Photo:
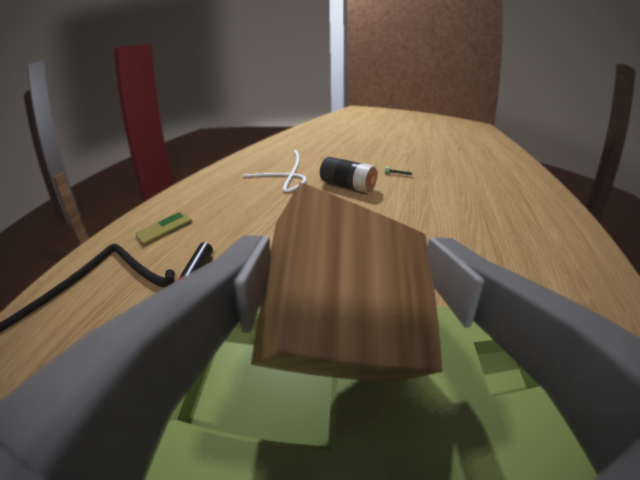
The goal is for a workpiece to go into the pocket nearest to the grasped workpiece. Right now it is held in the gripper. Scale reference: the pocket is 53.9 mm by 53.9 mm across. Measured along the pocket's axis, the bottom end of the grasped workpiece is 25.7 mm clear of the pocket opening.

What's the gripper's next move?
Tilt the workpiece's back end 22° left and 28° to the far side, pivoting on its leading end. Turn it 5° clockwise, as seen from its back end. Shift the workpiece 28.6 mm left and 5.0 mm to the near side. Then guide it straight in.
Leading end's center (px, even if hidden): (333, 304)
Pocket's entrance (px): (260, 369)
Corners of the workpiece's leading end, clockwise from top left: (276, 226), (386, 263), (390, 380), (252, 362)
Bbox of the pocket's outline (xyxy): [174, 311, 334, 444]
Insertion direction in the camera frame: [0.02, 0.83, 0.55]
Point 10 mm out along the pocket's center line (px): (255, 355)
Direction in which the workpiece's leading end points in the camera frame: [-0.44, 0.50, 0.75]
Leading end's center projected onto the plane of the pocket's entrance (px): (332, 348)
